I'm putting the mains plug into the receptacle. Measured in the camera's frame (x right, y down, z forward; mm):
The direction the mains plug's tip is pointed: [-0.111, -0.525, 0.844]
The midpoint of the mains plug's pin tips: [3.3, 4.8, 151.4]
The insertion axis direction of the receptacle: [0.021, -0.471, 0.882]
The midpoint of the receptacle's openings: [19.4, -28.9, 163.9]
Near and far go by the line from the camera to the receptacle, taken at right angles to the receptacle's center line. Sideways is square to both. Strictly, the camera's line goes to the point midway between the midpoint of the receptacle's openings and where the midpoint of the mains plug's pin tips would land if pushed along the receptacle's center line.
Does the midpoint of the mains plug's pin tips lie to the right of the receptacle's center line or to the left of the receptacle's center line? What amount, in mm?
left, 18.6 mm
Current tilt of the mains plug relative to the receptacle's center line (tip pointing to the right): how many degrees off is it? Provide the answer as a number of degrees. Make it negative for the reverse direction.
-7.0
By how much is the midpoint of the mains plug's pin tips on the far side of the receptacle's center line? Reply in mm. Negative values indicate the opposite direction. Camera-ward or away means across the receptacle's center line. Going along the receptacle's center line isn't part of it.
21.6
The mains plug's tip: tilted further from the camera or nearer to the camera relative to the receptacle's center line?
nearer
